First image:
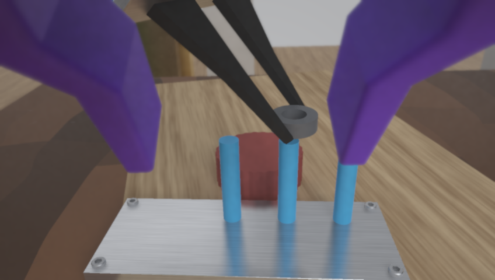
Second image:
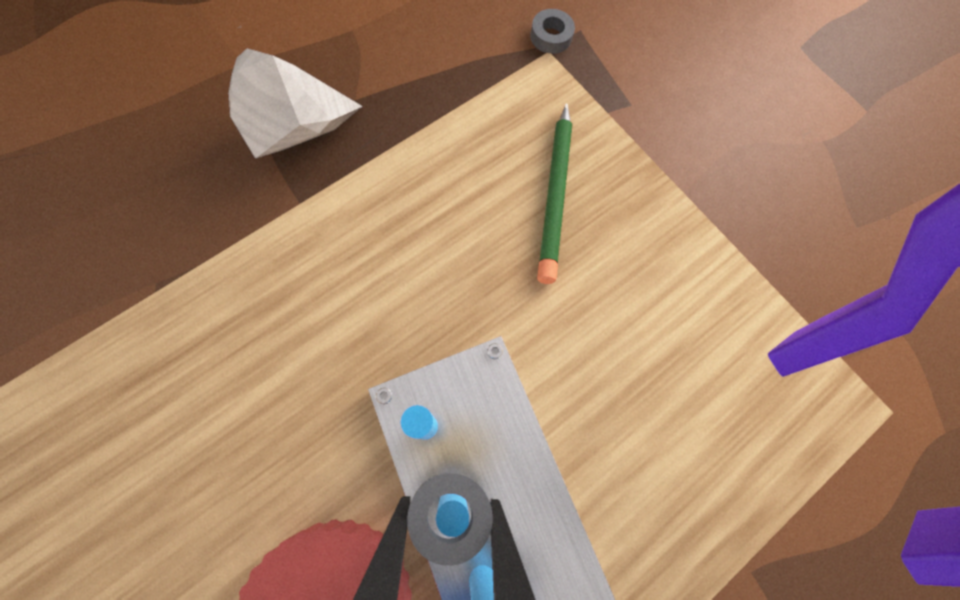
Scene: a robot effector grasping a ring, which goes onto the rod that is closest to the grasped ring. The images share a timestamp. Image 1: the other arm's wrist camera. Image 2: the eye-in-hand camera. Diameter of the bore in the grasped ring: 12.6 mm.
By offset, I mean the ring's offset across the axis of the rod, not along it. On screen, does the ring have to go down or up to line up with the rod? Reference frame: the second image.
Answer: Down

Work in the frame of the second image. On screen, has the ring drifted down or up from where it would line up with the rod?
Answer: Up

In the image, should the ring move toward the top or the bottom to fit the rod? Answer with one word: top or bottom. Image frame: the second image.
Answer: bottom

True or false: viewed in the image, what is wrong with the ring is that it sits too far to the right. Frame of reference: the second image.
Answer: False

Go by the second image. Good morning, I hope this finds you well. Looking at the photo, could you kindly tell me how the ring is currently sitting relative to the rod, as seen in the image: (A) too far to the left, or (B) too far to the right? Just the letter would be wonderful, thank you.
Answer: A

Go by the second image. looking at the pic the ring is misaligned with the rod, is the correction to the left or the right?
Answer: to the right
